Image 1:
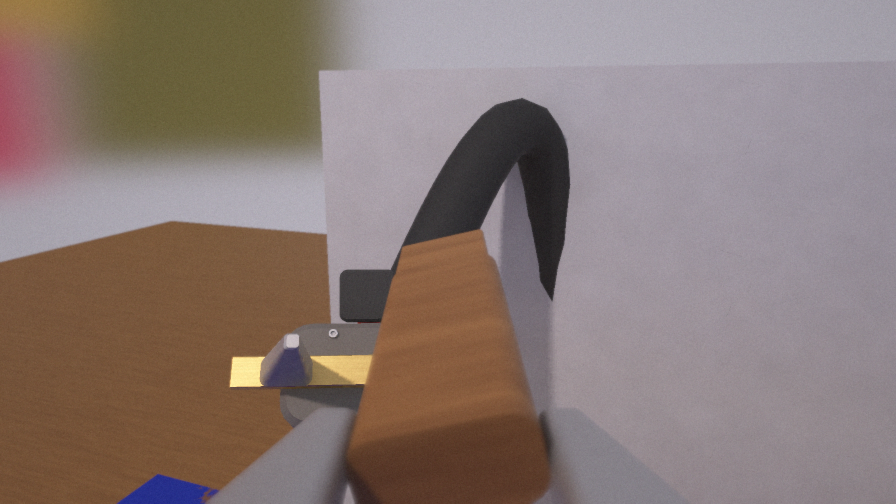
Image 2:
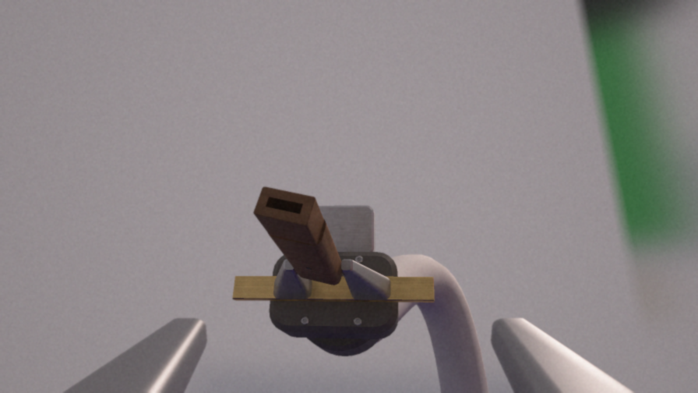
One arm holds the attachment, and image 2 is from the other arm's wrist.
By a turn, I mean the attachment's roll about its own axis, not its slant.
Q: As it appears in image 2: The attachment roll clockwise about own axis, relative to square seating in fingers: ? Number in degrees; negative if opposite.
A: 13.1

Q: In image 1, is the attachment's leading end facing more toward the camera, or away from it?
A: away

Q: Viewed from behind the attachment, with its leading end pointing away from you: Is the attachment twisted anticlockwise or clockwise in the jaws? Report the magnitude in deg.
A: anticlockwise, 13.1°

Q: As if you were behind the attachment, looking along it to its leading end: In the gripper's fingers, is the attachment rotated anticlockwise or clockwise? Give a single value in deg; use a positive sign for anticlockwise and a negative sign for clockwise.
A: 13.1

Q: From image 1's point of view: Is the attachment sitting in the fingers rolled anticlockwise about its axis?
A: yes

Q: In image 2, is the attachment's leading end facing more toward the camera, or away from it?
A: toward
